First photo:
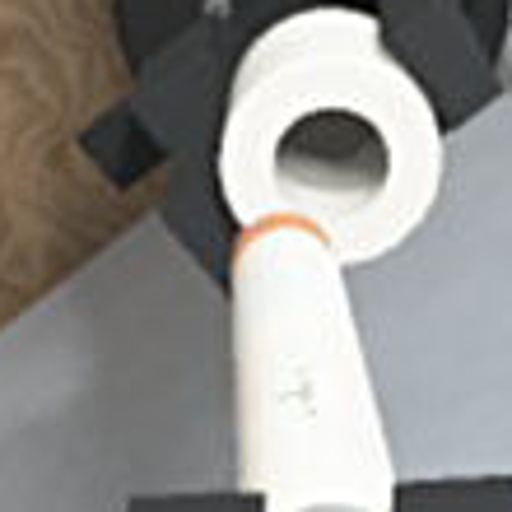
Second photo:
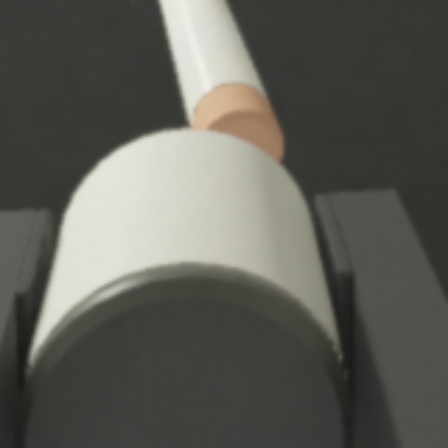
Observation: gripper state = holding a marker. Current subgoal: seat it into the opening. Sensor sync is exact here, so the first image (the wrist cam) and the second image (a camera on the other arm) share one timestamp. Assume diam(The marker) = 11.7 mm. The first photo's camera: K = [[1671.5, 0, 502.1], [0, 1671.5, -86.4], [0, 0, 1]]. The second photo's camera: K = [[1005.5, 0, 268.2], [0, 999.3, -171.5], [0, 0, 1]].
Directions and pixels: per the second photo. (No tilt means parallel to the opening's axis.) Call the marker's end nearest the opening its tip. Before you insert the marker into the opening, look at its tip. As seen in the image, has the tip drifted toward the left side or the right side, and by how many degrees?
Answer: The right side, 6 degrees
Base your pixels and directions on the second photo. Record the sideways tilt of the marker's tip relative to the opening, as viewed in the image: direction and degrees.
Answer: Right, 6°
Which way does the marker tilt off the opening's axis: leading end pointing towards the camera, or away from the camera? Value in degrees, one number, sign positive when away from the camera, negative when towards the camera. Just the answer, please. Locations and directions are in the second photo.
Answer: +3
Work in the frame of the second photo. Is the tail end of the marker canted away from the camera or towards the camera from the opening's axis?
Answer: towards
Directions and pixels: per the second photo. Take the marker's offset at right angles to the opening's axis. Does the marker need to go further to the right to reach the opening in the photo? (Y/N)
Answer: N
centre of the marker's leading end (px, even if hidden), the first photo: (282, 259)
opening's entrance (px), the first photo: (331, 163)
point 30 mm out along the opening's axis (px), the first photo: (334, 245)
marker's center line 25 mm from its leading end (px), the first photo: (291, 322)
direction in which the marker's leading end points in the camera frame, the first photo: [-0.17, -0.05, 0.98]
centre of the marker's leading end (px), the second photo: (242, 153)
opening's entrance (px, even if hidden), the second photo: (188, 248)
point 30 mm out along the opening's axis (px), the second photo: (189, 136)
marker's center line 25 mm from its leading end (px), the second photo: (218, 79)
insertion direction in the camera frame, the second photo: [0.07, 0.11, -0.99]
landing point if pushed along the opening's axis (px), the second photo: (252, 241)
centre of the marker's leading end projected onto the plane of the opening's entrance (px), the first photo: (285, 195)
